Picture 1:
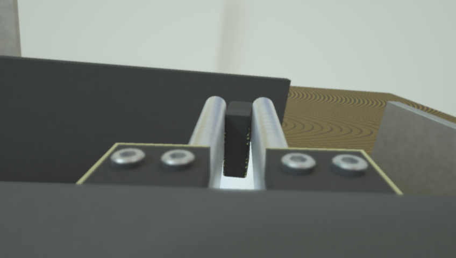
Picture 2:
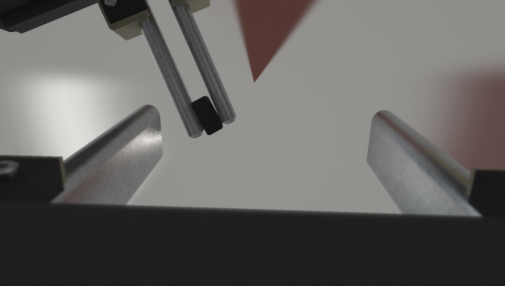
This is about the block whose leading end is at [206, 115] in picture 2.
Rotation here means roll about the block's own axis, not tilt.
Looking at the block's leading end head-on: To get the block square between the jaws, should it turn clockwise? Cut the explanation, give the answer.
Yes
